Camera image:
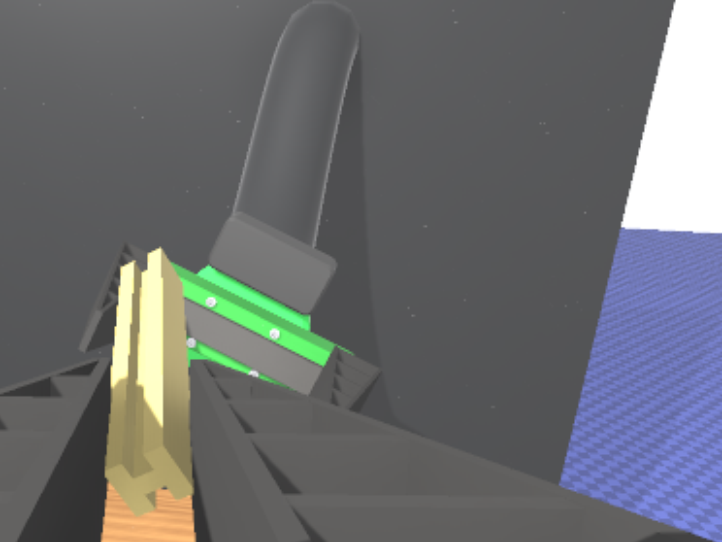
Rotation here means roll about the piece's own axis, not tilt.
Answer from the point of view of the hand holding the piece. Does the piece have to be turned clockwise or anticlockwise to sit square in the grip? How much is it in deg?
clockwise, 30 deg
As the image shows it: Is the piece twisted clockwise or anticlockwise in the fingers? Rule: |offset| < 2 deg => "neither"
anticlockwise
